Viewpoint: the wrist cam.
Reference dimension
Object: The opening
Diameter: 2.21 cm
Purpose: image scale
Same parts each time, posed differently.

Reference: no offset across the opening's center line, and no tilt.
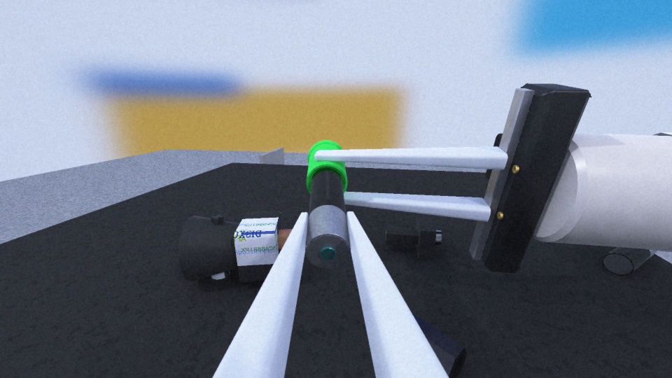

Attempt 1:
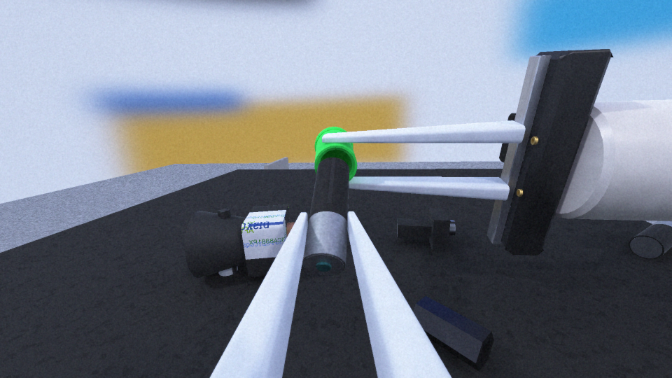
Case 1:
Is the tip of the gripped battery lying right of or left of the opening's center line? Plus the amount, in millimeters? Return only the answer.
1.8 mm left

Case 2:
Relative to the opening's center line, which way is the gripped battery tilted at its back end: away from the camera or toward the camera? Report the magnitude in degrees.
19 degrees away

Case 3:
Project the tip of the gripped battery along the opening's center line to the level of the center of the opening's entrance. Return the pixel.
(333, 167)

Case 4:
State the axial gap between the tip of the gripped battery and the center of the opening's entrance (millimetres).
3.5

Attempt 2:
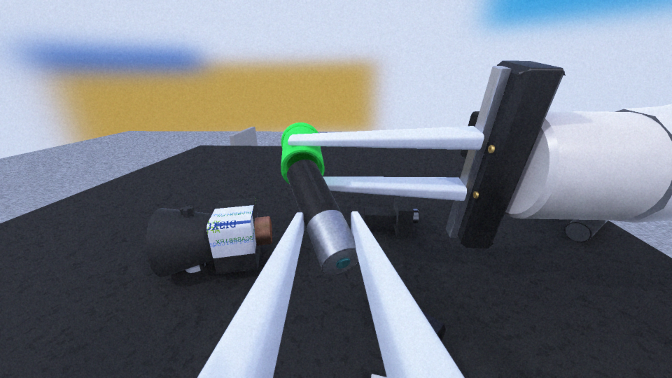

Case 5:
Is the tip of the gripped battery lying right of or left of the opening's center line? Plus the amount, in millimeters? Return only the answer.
0.4 mm left

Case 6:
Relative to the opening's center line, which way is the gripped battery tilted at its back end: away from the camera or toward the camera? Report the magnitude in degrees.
12 degrees away

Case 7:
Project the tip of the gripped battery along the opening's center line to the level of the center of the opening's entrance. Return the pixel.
(302, 170)

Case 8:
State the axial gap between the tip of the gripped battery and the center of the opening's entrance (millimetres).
3.1

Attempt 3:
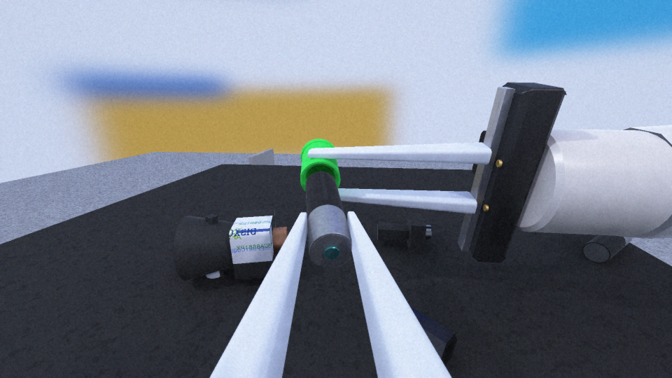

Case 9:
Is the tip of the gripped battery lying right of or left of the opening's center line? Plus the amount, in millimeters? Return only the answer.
0.0 mm

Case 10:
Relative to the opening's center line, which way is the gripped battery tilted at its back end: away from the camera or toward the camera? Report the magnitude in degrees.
0 degrees

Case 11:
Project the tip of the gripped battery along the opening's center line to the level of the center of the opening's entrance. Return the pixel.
(320, 180)

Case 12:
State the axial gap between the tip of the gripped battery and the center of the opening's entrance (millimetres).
8.1

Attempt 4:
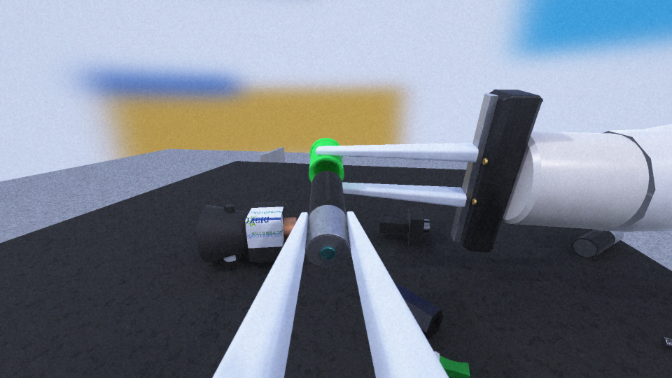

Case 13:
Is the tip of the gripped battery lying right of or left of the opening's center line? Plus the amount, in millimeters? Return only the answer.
0.3 mm right

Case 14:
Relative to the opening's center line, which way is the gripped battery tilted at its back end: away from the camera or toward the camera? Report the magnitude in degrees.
0 degrees

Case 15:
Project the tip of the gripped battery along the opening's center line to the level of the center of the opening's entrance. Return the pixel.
(326, 166)

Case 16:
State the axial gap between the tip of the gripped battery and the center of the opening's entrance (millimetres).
33.3

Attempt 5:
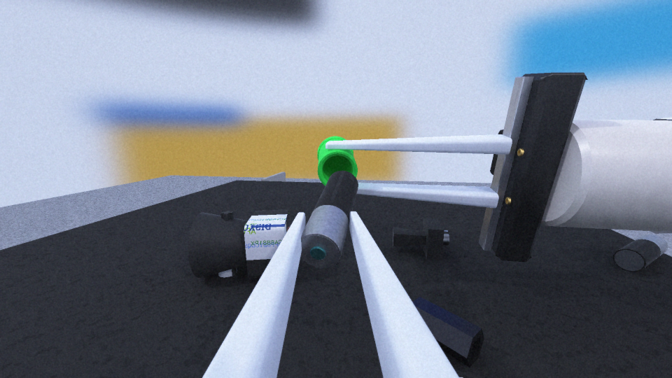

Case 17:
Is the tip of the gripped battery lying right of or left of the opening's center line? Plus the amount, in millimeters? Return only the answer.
2.4 mm right

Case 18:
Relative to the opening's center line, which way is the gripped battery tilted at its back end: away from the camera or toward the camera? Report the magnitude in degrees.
4 degrees away

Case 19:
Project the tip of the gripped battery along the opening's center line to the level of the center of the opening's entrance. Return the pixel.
(342, 179)

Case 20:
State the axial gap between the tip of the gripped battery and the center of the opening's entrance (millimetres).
11.1

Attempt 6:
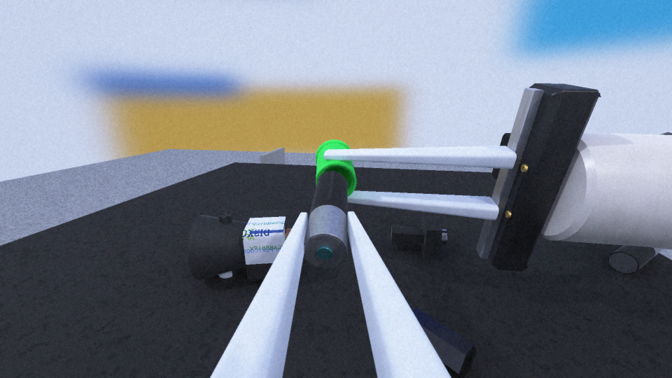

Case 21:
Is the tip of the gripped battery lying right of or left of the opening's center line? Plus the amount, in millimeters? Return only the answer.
2.8 mm left

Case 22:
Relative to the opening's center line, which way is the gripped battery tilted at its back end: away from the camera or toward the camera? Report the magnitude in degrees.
0 degrees

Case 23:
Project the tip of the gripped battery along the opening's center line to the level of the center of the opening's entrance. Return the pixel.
(332, 182)

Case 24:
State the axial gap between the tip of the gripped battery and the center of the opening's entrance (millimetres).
3.4

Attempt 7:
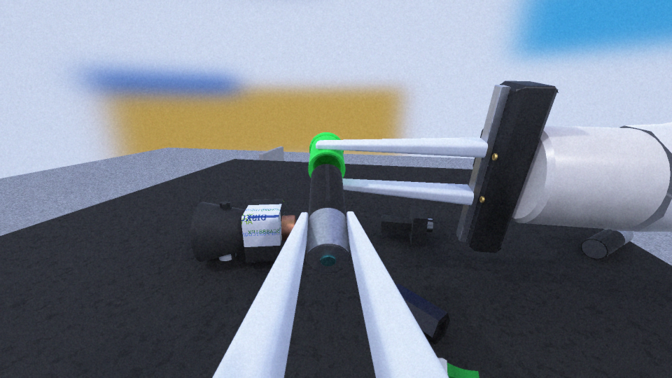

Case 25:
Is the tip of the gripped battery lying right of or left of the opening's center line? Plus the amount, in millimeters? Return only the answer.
0.2 mm left

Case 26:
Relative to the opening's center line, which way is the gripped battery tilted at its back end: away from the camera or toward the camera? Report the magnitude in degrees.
8 degrees away

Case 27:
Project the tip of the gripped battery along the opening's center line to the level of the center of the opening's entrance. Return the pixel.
(326, 162)

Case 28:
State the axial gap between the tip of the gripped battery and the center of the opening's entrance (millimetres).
25.7
